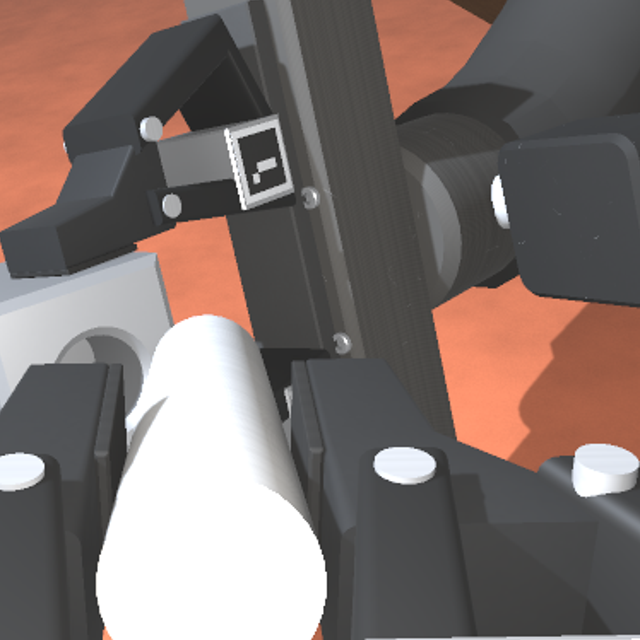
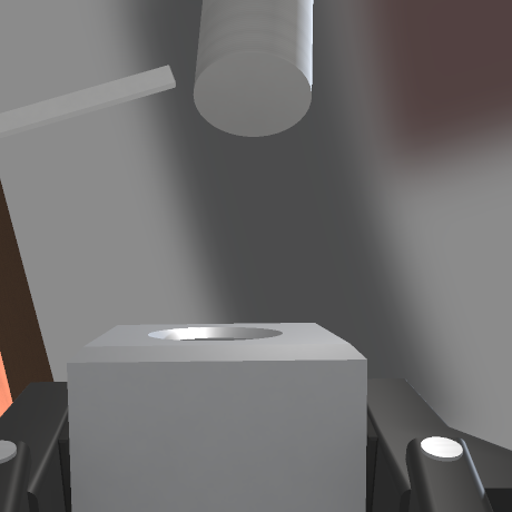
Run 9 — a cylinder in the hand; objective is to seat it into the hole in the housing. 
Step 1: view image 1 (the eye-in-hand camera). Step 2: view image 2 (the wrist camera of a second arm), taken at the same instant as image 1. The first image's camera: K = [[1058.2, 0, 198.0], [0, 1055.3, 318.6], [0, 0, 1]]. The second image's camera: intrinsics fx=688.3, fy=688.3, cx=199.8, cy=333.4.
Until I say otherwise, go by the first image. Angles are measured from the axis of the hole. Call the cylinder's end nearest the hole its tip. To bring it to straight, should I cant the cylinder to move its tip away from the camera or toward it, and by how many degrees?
Tip toward the camera, 27°
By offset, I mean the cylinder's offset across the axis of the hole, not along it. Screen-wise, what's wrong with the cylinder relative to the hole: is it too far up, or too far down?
It's too far up on the screen.
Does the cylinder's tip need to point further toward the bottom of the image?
Yes
